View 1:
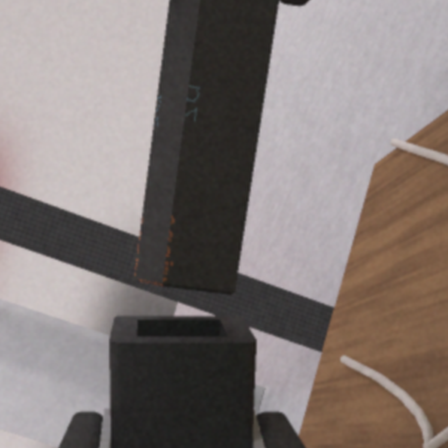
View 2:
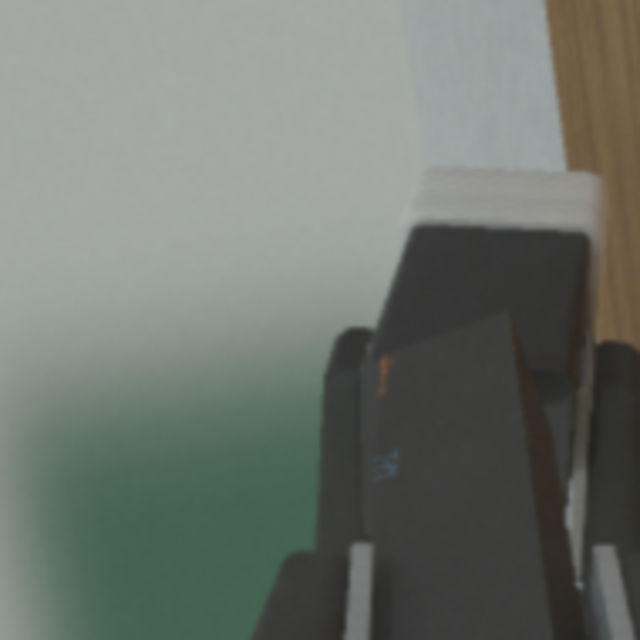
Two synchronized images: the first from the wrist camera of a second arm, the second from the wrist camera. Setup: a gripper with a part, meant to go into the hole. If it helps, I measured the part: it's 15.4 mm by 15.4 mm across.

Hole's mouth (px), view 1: (180, 327)
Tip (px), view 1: (182, 288)
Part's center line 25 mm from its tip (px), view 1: (200, 158)
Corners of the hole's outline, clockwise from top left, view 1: (137, 319), (220, 319), (228, 336), (136, 336)
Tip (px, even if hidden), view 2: (467, 390)
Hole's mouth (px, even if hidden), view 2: (463, 459)
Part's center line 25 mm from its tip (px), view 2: (472, 477)
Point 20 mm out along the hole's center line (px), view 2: (444, 546)
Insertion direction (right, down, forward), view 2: [0.16, -0.57, 0.81]
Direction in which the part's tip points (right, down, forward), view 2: [0.03, -0.47, 0.88]
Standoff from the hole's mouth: 6 mm
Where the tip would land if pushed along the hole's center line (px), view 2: (472, 369)
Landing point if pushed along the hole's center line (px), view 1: (182, 315)
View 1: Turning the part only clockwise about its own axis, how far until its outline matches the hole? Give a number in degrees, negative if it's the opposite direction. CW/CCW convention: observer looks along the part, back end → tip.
+21
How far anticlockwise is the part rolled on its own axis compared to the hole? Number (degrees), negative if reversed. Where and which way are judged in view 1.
+21
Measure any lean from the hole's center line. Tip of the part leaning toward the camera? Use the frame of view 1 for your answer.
Yes
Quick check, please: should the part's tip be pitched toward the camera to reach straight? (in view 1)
No
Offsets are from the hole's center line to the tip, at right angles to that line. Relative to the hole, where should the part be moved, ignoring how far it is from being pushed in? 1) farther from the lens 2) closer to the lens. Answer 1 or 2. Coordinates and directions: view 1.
2
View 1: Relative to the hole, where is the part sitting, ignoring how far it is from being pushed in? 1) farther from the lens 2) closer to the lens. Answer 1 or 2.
1
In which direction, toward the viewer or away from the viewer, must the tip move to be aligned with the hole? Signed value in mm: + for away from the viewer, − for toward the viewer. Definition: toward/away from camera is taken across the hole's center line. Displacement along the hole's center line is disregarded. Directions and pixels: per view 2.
+12
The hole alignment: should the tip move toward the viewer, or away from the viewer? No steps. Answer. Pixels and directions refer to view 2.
Away
